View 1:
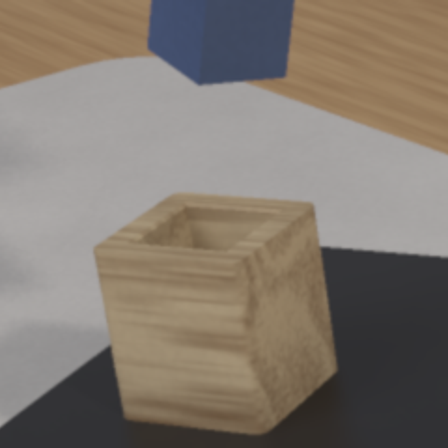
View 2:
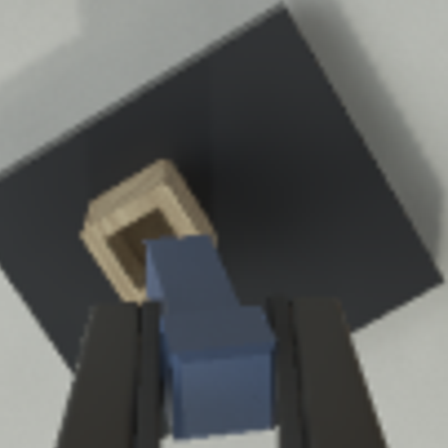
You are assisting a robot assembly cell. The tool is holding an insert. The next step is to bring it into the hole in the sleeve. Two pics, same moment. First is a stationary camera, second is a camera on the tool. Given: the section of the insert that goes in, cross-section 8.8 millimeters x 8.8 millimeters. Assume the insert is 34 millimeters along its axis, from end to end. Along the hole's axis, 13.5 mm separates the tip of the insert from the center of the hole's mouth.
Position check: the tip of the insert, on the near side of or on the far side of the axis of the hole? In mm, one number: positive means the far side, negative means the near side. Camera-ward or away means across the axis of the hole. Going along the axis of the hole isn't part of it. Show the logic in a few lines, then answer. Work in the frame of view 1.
View 1: leading end at [216, 63], hole at [205, 226]
View 2: leading end at [177, 265], hole at [148, 249]
Let g be the gap along the axis, d the offset away from view 1's camera, and s the offset to the right in view 1
s ≈ 3.2 mm
In view 1 it looks 13.9 mm out along the axis: 0.94 g + 0.34 d = 13.9
In view 2 it looks 1.7 mm out along the axis: 0.3 g - 0.9 d + 0.31 s = 1.7
Solving: g = 13.5 mm, d = 3.7 mm
=> +3.7

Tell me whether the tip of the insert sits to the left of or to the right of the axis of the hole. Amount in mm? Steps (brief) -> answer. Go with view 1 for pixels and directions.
Leading end at [216, 63], hole at [205, 226]
Gap along the axis ≈ 13.5 mm
Pushed straight in, it lands at [239, 207]
Its miss has a component of 36.7 px right
Scale that way ≈ 11.31 px/mm
Offset = 36.7 / 11.31 = 3.2 mm
=> right, 3.2 mm

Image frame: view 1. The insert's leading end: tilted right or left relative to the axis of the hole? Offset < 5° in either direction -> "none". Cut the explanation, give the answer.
left

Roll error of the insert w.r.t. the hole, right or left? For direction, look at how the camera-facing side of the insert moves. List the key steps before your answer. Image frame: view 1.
Across its leading end, its midline runs from [172, 67] to [259, 59]
Matched to the hole, that would run from [190, 75] to [241, 51]
So it's rolled about 29° left
=> left

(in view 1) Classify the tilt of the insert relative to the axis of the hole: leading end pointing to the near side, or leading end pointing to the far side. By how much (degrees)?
far side, 4°
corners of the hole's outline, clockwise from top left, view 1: [130, 242], [186, 203], [277, 210], [225, 250]
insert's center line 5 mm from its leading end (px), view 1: [221, 8]
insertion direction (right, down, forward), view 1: [0.06, 0.88, 0.47]
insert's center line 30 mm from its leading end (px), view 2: [220, 379]
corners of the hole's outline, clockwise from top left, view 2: [104, 238], [159, 206], [193, 259], [138, 291]
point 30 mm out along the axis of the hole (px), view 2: [140, 318]
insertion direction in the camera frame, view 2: [0.00, -0.30, 0.95]
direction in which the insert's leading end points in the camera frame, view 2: [-0.18, -0.45, 0.87]
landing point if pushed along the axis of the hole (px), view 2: [179, 237]
